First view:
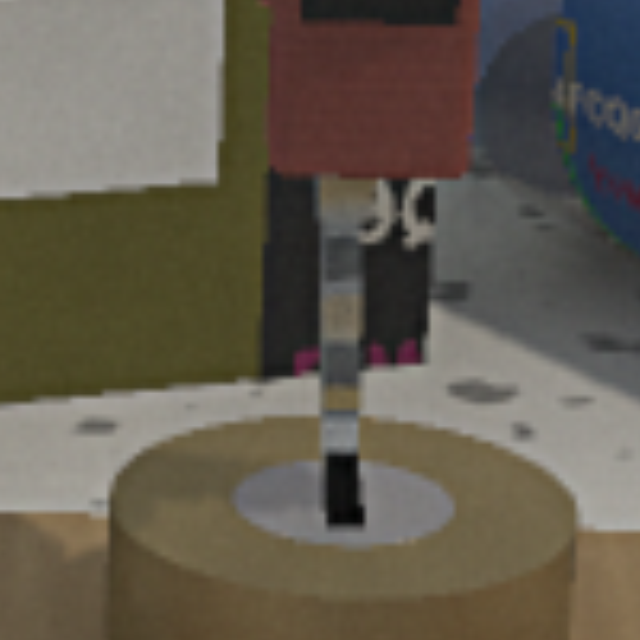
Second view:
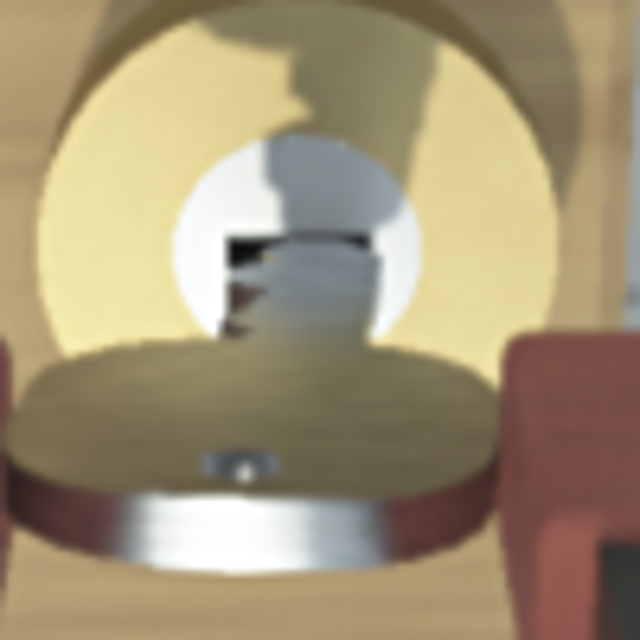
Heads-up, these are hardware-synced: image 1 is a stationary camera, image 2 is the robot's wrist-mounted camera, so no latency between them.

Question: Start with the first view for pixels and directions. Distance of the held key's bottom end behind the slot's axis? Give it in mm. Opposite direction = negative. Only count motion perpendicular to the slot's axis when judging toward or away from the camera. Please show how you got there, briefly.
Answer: The first view: tip at (339, 471), slot at (343, 502)
The second view: tip at (312, 258), slot at (298, 252)
Let g be the gap along the axis, d the offset away from the first view's camera, and s the offset to the right in the first view
s ≈ -0.4 mm
In the first view it looks 2.1 mm out along the axis: 0.92 g + 0.39 d = 2.1
In the second view it looks 0.9 mm across the axis (right is positive): 1.0 d - 0.1 s = 0.9
Solving: g = 1.9 mm, d = 0.9 mm
So: +0.9
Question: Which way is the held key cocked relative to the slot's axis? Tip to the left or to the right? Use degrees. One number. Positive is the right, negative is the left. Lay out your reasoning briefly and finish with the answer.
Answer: Tip at (339, 471)
20 mm back along its center line: (341, 204)
If it were straight, that would be at (354, 193)
The difference has a component of 12.2 px to the left
At about 15.23 px/mm, that's 12.2 / 15.23 = 0.8 mm
Its rear end leans asin(0.8 / 20) = 2° that way, so its tip points to the right
So: +2
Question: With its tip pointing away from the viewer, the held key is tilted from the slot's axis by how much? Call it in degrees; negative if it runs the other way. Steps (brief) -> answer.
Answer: If it were straight, the held key would be seen about 67° from end-on
It's seen about 61° from end-on
Its rear end leans 67 - 61 = 6° toward the viewer, so its tip points away from the viewer
So: +6
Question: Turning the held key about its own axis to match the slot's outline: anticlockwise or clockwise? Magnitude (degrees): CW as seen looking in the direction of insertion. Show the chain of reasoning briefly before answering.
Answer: Across its tip, its midline runs from (321, 471) to (357, 471)
Matched to the slot, that would run from (321, 471) to (357, 471)
So it's rolled about 0°
So: 0 deg
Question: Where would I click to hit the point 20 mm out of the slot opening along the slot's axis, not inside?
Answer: (358, 225)
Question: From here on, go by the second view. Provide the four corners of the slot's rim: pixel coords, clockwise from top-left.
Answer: (222, 231), (373, 231), (372, 272), (222, 272)
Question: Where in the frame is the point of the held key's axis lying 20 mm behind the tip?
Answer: (281, 361)
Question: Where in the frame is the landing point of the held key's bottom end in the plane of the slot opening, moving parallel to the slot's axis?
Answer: (312, 247)
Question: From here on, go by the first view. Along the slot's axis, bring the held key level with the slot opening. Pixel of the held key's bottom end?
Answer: (338, 497)
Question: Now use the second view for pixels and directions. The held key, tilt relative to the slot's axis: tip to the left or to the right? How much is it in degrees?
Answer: 6 deg right
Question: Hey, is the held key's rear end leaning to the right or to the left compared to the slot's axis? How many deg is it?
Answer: 6 deg left
